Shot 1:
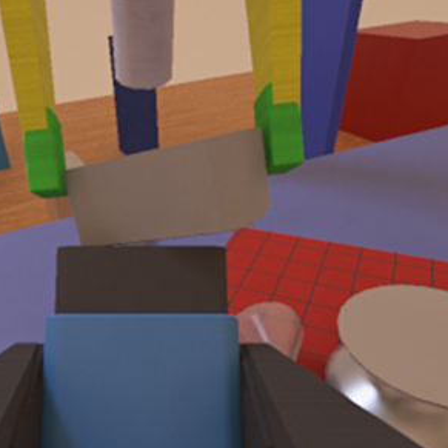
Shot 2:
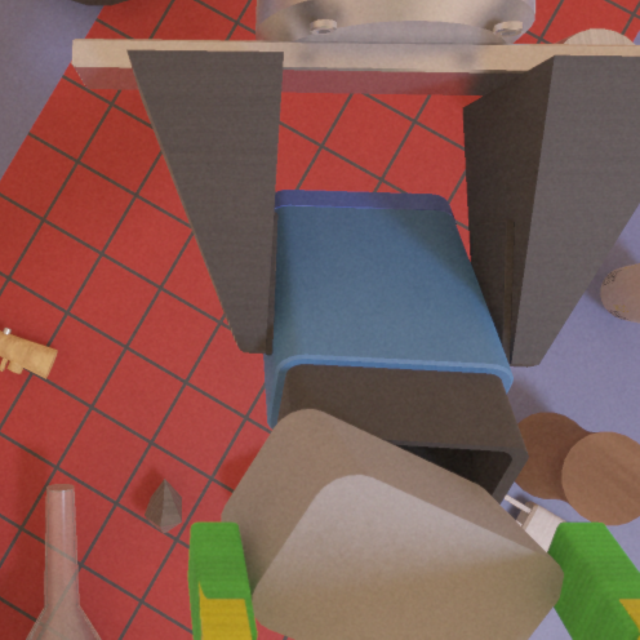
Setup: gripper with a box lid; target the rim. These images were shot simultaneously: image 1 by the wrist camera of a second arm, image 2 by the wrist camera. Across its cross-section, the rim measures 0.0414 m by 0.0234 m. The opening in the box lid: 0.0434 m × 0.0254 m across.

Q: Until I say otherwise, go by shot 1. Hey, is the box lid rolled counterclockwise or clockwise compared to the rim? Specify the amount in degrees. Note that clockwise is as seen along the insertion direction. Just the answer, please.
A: clockwise, 31°
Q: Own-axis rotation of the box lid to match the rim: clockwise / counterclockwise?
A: counterclockwise
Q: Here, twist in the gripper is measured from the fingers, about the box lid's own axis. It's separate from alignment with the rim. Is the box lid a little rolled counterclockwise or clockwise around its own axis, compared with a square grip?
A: clockwise
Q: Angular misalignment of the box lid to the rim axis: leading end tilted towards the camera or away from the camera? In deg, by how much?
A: away, 27°
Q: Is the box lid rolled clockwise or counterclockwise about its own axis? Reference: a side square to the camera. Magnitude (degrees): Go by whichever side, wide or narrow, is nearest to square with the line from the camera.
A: clockwise, 25°
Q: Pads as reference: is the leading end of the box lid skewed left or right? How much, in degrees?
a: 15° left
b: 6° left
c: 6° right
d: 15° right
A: c
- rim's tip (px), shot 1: (141, 257)
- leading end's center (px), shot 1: (173, 227)
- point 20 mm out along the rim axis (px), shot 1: (141, 185)
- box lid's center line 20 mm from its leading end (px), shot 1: (159, 150)
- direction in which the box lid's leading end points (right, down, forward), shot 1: [0.21, 0.94, 0.28]
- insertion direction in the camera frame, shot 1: [0.00, 0.99, -0.17]
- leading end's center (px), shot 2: (358, 513)
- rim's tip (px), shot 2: (398, 476)
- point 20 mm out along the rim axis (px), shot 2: (419, 582)
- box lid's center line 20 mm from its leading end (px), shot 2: (411, 593)
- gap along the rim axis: 8.2 mm
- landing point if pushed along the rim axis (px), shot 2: (351, 473)
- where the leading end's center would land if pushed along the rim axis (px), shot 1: (174, 257)
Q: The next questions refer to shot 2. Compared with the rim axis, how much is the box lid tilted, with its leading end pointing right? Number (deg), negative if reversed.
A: -18
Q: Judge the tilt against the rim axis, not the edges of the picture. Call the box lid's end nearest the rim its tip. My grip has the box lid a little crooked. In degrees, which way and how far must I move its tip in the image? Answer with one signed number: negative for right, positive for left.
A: -18°
